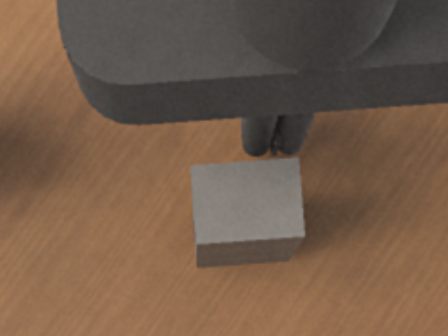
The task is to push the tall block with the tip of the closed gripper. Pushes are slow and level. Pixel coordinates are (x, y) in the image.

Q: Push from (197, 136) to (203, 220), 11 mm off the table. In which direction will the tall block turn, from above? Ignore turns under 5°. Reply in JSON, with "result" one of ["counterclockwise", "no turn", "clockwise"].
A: {"result": "counterclockwise"}
